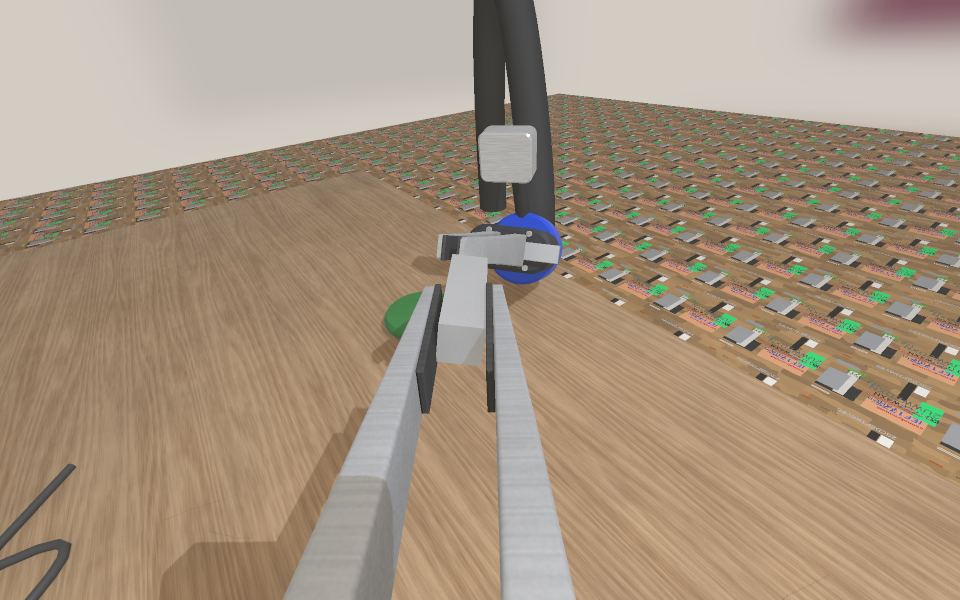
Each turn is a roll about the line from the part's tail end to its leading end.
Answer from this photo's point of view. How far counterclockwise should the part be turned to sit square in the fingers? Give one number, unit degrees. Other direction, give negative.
+9
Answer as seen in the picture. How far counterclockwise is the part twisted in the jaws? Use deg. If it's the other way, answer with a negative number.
-9
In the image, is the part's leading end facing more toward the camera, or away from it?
away
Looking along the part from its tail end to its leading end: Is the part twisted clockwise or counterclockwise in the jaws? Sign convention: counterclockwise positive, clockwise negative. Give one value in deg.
-9
